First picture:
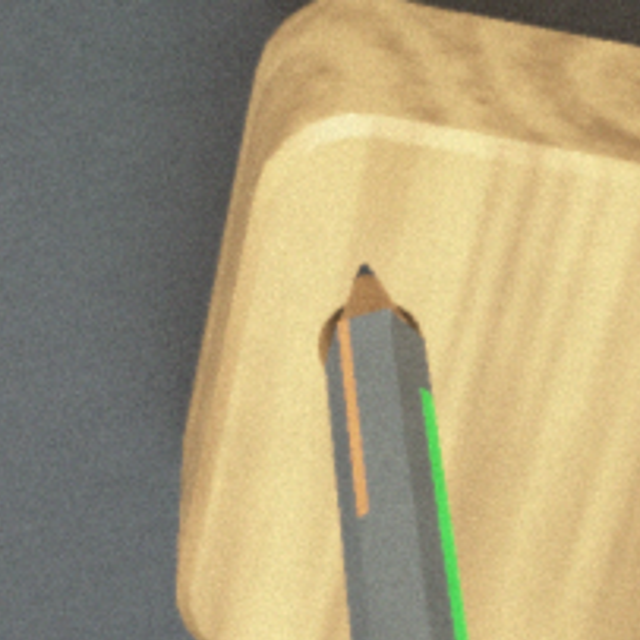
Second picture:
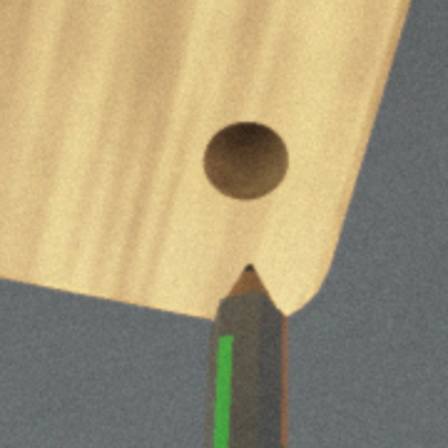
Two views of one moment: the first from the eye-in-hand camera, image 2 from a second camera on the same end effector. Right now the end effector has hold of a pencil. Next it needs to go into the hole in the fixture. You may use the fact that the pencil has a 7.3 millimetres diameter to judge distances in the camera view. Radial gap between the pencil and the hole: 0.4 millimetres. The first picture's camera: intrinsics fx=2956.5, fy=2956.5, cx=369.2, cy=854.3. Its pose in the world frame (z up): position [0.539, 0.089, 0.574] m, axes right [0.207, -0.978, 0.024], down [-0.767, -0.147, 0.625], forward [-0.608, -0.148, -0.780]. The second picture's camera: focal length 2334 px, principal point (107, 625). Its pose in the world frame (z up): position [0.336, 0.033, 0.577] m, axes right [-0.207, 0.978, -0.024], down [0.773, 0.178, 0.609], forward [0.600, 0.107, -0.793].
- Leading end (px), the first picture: (364, 267)
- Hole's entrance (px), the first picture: (371, 346)
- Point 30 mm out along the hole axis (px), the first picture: (381, 563)
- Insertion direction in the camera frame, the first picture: [-0.02, -0.63, 0.78]
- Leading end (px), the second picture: (249, 266)
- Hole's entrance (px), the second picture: (245, 161)
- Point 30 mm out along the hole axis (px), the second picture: (254, 322)
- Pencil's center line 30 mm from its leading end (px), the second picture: (245, 426)
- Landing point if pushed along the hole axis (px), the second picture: (248, 245)
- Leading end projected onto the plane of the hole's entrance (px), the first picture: (363, 240)
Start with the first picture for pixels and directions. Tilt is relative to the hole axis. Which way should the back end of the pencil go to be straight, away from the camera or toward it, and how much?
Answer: Toward the camera, 2.4 degrees.
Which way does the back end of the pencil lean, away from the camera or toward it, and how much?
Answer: Away from the camera, 2.4 degrees.
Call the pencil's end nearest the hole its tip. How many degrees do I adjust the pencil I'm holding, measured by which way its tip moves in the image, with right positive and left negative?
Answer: 2.1°
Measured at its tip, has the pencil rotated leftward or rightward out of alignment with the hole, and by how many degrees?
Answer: Leftward, 2.1°
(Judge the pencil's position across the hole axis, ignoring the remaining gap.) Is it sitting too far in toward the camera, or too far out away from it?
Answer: Too far in toward the camera
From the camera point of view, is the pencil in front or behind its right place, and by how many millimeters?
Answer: In front, 8.9 mm
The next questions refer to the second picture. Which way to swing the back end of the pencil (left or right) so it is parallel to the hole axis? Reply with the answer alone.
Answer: Right
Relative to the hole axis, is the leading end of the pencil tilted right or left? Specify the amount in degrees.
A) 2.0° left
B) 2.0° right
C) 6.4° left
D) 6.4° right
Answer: B
